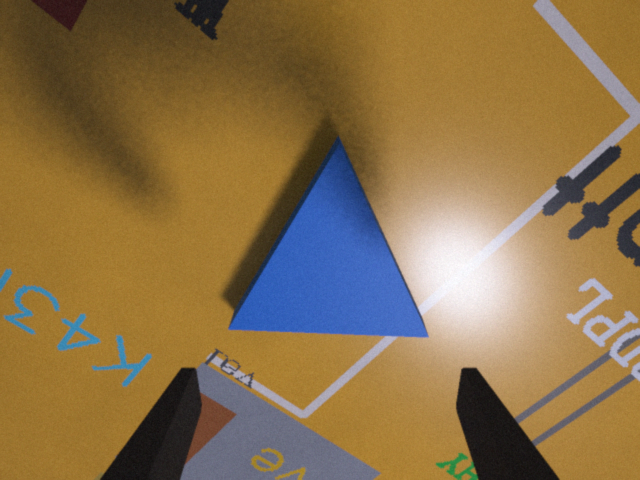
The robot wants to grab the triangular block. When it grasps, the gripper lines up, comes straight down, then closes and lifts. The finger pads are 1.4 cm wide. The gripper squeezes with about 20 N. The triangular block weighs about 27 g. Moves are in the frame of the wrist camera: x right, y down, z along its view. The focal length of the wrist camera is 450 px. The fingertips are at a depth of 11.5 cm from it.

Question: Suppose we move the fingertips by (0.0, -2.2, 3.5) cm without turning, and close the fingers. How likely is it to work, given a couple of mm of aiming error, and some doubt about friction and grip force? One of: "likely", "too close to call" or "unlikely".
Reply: unlikely

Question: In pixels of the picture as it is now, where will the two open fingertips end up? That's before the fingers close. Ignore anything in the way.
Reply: (228, 286) and (427, 285)
